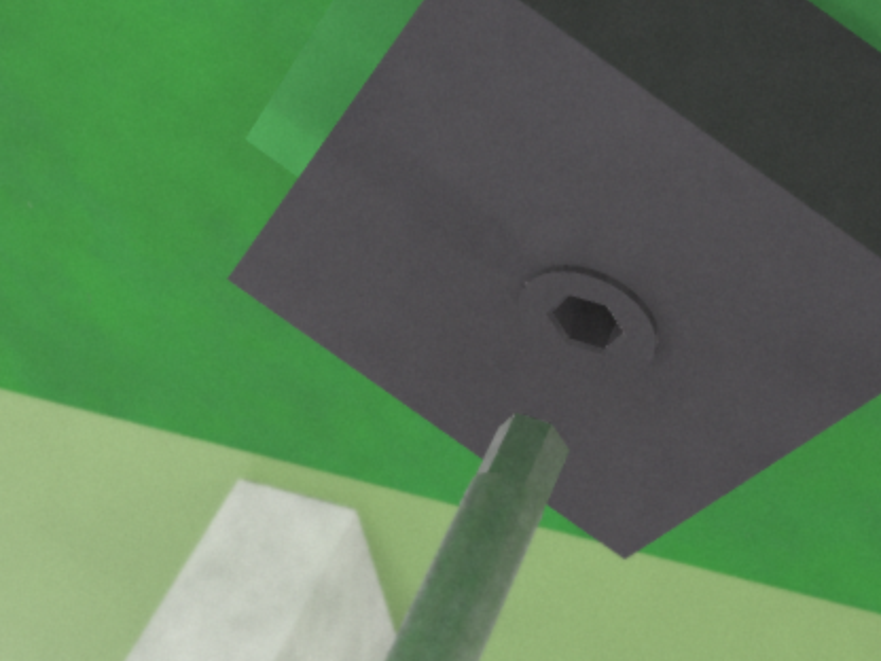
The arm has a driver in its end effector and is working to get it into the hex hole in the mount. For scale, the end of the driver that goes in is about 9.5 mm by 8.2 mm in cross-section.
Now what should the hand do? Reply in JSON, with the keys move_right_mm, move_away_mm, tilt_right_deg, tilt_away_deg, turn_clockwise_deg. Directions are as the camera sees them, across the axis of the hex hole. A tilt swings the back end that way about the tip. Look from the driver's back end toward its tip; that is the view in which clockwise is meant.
{"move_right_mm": 0.0, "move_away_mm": 0.0, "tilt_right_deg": 0, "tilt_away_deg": 0, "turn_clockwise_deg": 0}

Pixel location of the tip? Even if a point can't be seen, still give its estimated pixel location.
(535, 435)

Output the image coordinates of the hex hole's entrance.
(586, 325)

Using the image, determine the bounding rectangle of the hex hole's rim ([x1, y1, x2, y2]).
[553, 299, 619, 350]

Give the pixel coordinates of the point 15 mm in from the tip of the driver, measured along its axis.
(490, 532)

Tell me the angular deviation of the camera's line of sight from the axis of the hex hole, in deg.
51

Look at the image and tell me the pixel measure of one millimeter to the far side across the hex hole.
4.7

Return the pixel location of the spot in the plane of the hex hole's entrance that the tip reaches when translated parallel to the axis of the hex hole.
(586, 325)

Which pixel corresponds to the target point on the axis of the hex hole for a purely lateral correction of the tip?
(535, 435)

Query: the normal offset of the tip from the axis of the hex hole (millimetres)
0.0
